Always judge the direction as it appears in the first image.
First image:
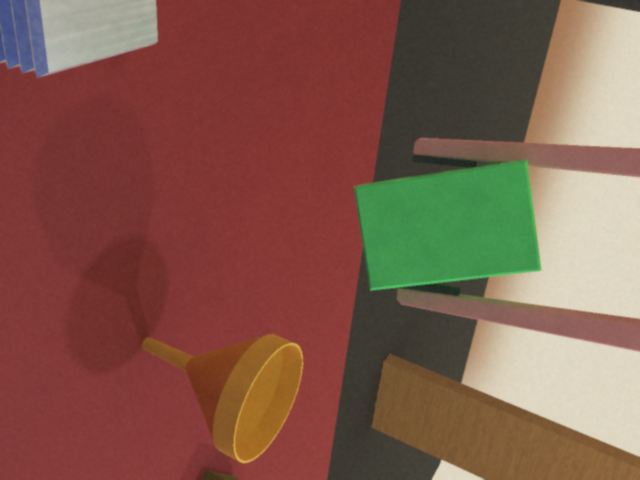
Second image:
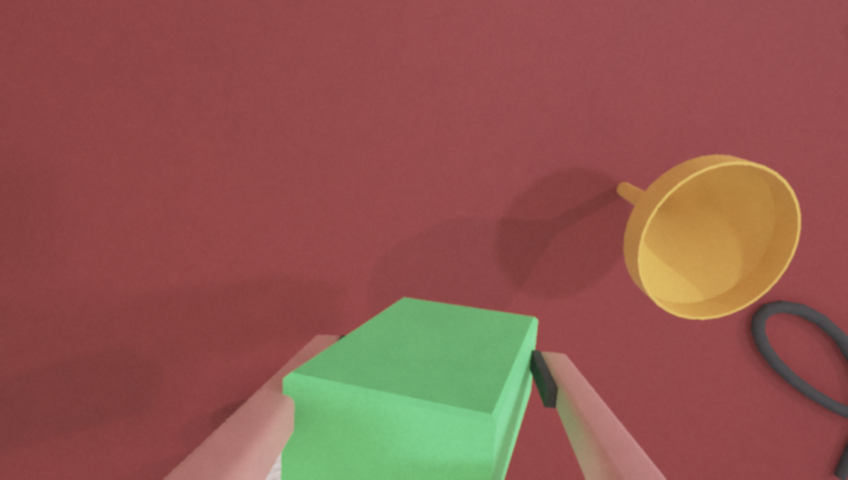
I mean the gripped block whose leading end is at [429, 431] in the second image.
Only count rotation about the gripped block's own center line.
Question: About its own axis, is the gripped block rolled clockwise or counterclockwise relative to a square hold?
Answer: Counterclockwise
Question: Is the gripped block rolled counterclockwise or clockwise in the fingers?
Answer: Counterclockwise
